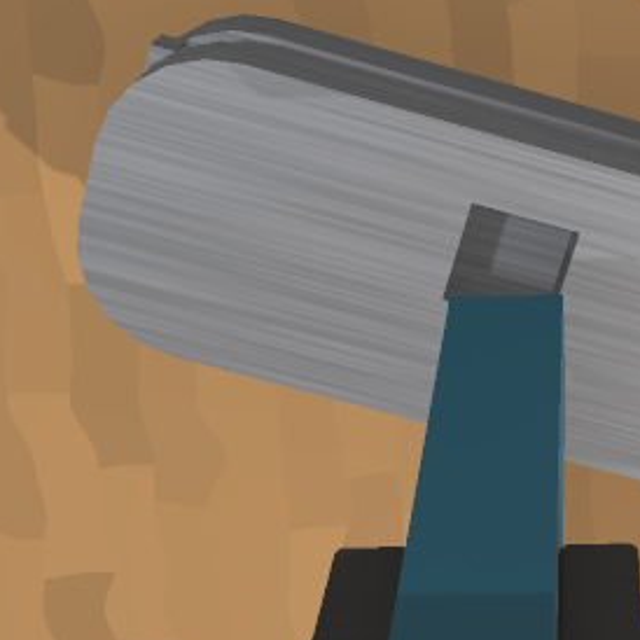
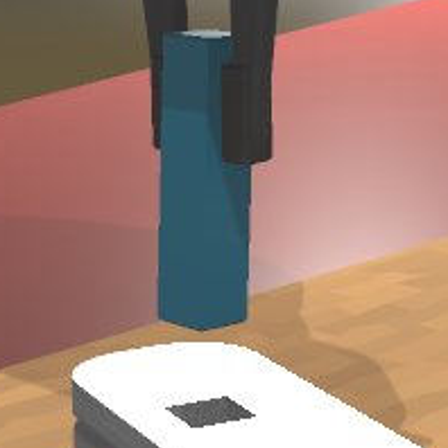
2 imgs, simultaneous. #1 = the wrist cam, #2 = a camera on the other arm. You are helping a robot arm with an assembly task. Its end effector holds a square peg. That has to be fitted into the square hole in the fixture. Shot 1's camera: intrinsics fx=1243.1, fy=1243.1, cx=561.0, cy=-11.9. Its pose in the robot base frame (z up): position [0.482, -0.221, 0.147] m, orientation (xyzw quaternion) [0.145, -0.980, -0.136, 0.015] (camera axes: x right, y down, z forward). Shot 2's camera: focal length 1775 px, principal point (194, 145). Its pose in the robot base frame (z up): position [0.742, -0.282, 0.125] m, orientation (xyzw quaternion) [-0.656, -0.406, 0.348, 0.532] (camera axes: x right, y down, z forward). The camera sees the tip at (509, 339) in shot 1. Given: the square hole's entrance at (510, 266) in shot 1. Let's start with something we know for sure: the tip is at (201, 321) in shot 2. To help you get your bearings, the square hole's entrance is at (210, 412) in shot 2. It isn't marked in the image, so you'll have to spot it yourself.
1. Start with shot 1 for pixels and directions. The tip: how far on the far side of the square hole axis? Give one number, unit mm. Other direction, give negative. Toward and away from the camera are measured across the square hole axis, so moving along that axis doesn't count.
-0.9
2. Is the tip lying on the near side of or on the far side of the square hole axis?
near side
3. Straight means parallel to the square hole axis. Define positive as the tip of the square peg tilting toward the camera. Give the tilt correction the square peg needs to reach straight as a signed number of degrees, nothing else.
-3
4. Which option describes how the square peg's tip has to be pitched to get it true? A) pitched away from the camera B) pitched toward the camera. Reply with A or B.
A
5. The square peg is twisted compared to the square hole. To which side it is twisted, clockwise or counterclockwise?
Counterclockwise
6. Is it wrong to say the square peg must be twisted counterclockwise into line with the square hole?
Yes
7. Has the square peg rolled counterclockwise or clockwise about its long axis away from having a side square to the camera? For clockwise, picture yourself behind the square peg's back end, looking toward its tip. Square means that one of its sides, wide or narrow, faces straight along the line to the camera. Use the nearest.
counterclockwise
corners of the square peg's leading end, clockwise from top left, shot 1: (456, 297), (557, 296), (559, 380), (462, 382)
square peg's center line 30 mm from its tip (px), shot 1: (488, 564)
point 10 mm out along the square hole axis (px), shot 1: (505, 311)
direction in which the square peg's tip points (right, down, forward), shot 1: [0.02, -0.33, 0.94]
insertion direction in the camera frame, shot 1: [0.01, -0.27, 0.96]
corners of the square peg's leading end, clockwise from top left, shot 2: (161, 320), (202, 311), (242, 322), (201, 332)
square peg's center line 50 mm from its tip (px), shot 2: (209, 42)
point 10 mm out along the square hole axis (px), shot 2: (209, 358)
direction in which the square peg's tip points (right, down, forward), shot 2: [-0.02, 0.99, 0.16]
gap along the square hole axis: 17.0 mm
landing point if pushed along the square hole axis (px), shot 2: (204, 412)
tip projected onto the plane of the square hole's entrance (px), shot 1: (516, 259)
